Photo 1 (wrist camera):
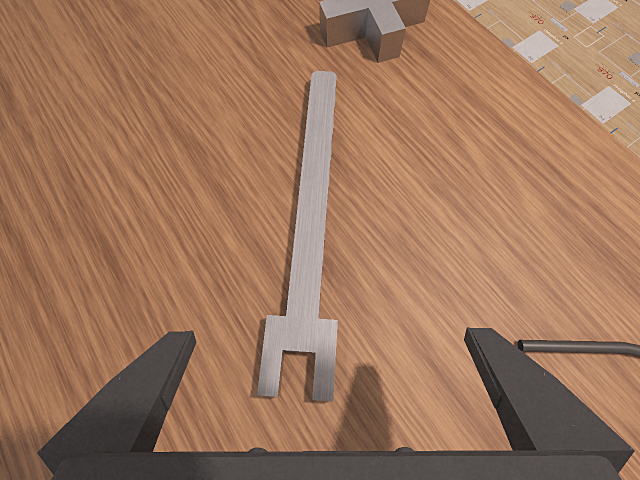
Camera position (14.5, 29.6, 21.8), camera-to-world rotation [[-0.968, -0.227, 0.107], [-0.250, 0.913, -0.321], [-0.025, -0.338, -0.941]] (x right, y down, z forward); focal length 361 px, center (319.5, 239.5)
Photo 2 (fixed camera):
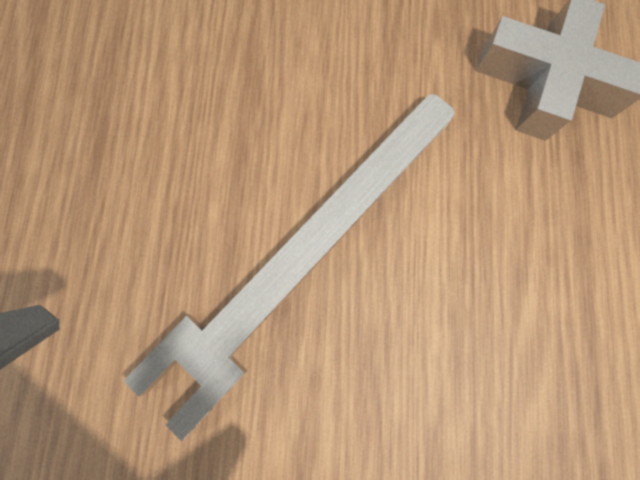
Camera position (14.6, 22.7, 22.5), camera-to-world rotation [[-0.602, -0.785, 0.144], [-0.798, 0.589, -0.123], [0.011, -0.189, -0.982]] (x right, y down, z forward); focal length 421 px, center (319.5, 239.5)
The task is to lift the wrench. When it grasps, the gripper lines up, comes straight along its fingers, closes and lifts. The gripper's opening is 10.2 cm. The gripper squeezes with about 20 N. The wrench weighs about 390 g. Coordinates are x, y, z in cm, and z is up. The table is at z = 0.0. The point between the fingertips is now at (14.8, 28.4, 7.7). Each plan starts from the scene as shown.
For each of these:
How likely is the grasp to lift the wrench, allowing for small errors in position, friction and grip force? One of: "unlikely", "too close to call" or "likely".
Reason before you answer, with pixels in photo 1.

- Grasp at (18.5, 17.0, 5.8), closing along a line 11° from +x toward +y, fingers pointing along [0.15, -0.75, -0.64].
Open fingertips: (221, 107) and (410, 113)
Their height above the table: 5.8 cm
Way in: clear.
Between the pads: nothing. They close 5.9 cm to the side of it.
Answer: unlikely

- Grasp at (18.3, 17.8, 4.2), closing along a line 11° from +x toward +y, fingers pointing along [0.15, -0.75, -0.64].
Open fingertips: (226, 137) and (404, 143)
Their height above the table: 4.2 cm
Way in: clear.
Between the pads: nothing. They close 3.8 cm to the side of it.
Answer: unlikely
